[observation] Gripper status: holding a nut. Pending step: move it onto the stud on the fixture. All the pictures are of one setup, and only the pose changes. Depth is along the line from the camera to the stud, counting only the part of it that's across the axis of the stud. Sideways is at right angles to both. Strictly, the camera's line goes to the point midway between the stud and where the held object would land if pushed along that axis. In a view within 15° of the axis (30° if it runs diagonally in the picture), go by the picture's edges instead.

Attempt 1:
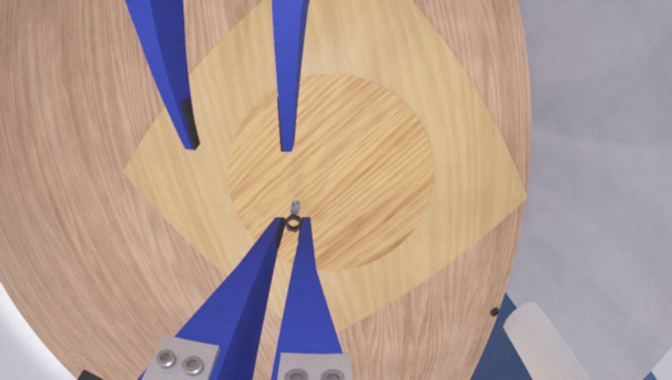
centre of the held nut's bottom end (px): (293, 221)
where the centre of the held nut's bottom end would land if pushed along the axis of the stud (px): (294, 220)
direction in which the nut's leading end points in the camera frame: [-0.07, -0.36, 0.93]

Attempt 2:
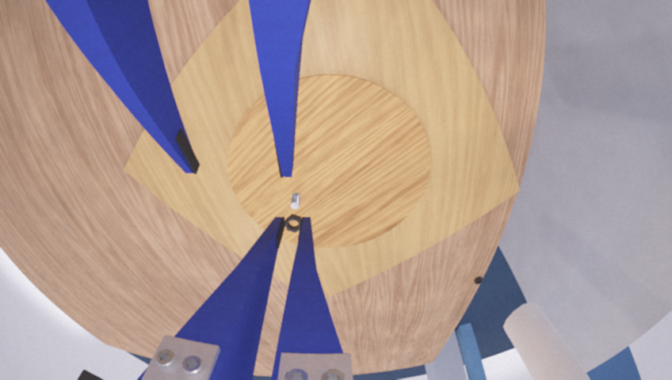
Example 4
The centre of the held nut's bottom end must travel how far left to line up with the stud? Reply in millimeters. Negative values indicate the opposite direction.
+1
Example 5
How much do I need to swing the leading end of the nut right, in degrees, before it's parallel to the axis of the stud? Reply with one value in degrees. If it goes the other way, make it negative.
-2.9
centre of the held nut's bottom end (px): (294, 221)
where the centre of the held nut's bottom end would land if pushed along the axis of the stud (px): (295, 208)
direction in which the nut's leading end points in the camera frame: [0.00, -0.36, 0.93]

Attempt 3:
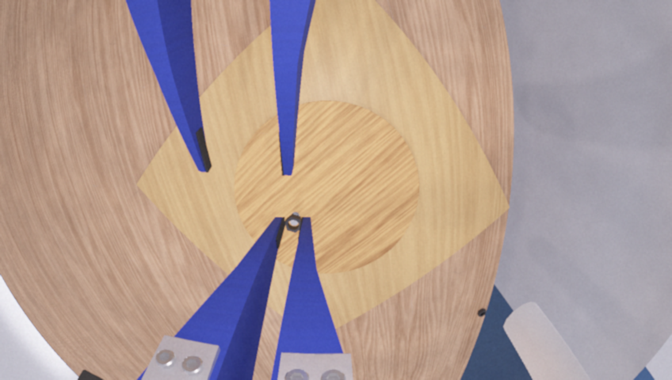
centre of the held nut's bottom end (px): (294, 221)
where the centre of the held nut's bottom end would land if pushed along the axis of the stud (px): (296, 209)
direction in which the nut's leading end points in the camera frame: [0.00, -0.35, 0.94]

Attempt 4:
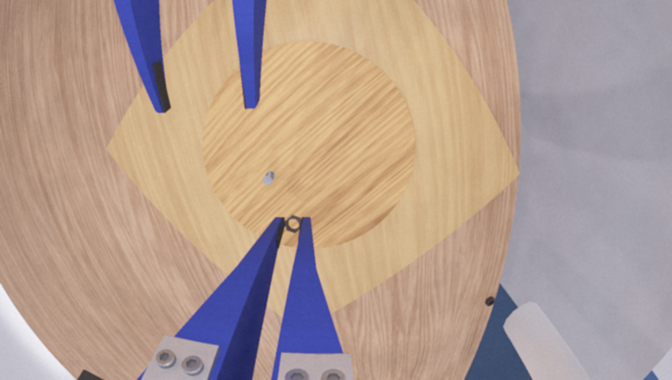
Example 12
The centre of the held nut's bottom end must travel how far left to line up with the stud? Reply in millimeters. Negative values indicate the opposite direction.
+25
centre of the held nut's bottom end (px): (294, 223)
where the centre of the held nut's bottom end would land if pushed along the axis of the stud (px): (294, 221)
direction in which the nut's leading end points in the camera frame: [0.01, -0.04, 1.00]

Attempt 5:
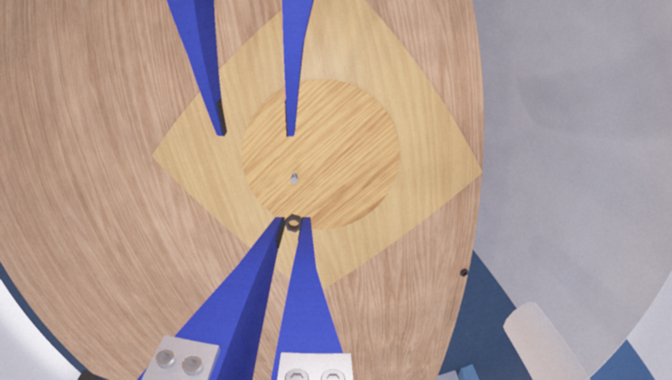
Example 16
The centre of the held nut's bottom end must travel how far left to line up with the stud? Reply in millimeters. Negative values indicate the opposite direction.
+4
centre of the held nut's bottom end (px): (294, 220)
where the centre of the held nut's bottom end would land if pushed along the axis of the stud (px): (298, 183)
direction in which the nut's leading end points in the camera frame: [-0.04, -0.41, 0.91]
